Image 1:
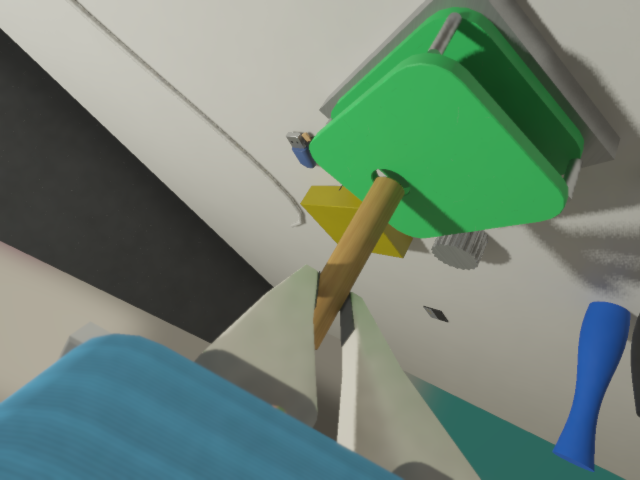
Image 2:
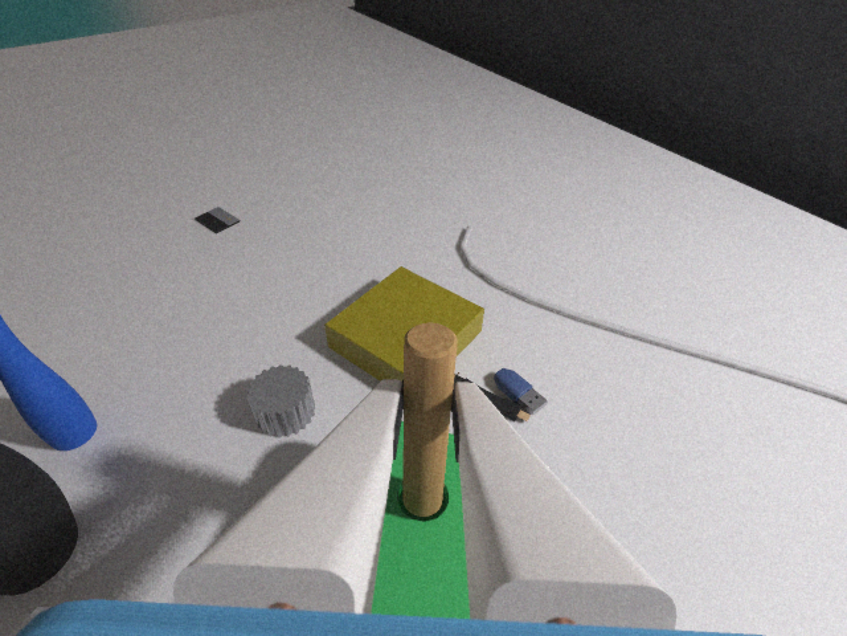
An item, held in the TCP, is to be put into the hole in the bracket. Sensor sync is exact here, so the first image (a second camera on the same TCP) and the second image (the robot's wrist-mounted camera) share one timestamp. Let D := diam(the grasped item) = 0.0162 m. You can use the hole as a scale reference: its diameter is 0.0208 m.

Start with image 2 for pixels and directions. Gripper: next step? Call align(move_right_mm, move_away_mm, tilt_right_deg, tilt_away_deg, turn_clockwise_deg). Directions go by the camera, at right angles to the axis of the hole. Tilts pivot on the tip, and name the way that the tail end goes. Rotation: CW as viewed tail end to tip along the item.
align(0.1, 2.8, 0, -6, 0)
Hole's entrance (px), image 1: (390, 183)
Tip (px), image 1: (390, 185)
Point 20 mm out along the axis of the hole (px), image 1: (373, 214)
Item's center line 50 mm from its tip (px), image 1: (342, 269)
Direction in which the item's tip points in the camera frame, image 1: [0.50, -0.83, 0.23]
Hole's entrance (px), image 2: (422, 496)
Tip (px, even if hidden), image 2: (422, 499)
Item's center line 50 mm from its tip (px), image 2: (426, 420)
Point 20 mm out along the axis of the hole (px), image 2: (423, 472)
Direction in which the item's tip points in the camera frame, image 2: [-0.02, 0.77, 0.63]
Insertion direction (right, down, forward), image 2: [-0.01, 0.71, 0.71]
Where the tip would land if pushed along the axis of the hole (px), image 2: (422, 502)
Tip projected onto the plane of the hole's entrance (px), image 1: (392, 181)
